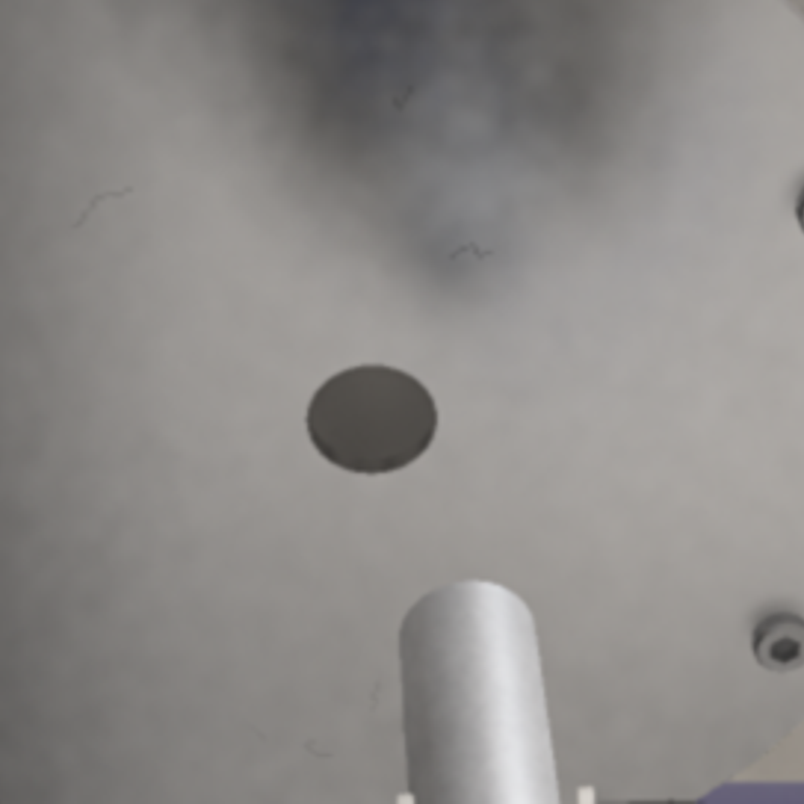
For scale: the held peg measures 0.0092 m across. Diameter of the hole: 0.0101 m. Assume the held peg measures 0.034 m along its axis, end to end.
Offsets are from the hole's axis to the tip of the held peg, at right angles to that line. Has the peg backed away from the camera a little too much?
Yes
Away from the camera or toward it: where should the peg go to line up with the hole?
Toward it
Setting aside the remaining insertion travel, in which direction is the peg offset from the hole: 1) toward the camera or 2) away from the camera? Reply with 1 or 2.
2
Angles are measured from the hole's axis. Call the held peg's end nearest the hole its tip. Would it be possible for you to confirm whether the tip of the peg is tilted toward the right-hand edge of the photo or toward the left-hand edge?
It is tilted toward the left-hand edge.
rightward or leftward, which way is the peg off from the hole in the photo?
rightward
